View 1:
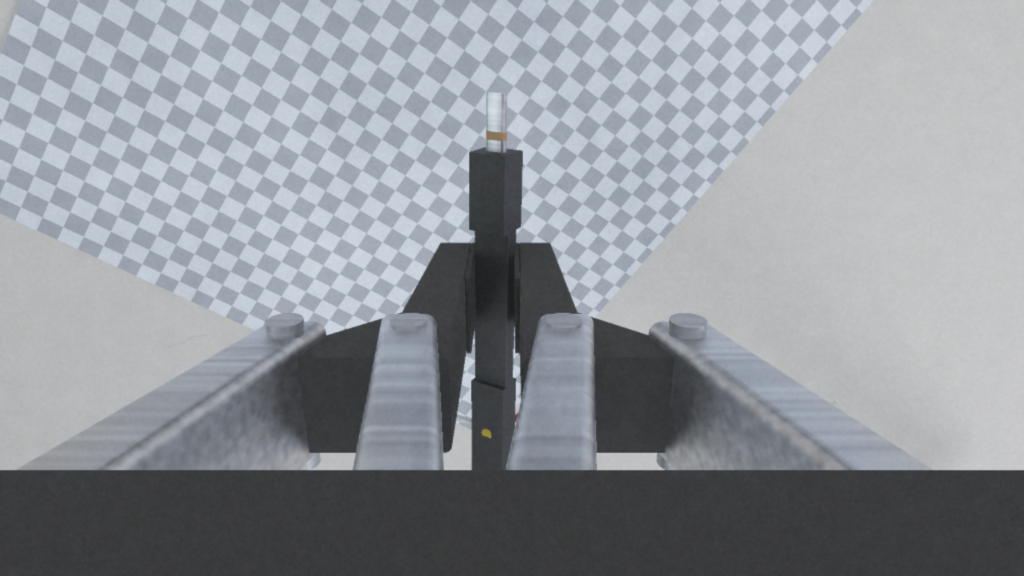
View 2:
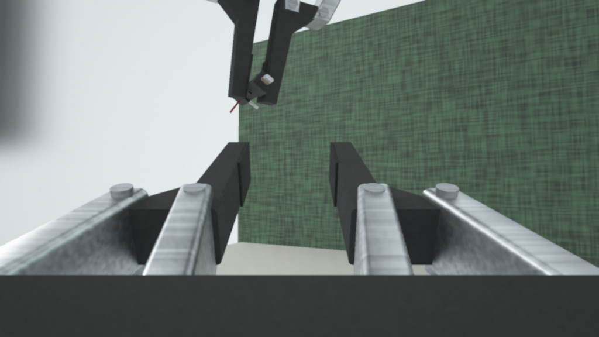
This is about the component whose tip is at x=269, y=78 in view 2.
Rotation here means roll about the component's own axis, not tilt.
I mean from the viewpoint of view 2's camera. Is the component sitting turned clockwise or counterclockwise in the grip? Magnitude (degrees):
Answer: Clockwise, 29°

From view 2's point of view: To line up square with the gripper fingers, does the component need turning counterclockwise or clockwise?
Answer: Counterclockwise

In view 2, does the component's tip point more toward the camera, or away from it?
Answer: Toward

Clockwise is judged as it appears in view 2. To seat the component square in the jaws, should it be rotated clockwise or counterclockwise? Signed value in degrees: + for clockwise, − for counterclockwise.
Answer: -29
